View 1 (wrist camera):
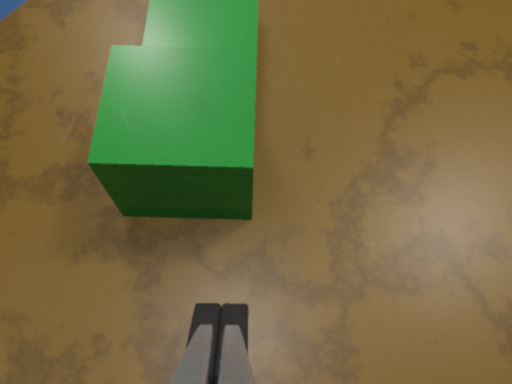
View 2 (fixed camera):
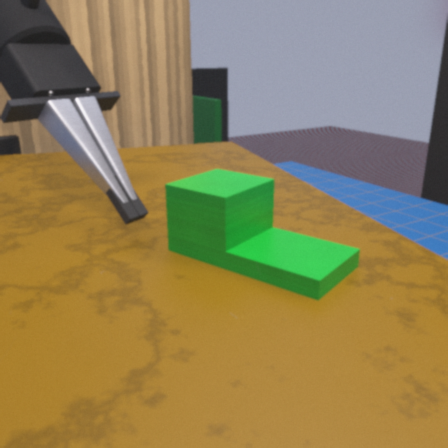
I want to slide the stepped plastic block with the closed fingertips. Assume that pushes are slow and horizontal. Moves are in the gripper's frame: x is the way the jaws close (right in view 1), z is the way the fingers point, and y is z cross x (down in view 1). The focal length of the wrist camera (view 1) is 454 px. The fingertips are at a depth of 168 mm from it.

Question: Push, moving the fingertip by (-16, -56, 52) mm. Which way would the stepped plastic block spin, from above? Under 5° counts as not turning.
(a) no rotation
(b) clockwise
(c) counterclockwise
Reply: a
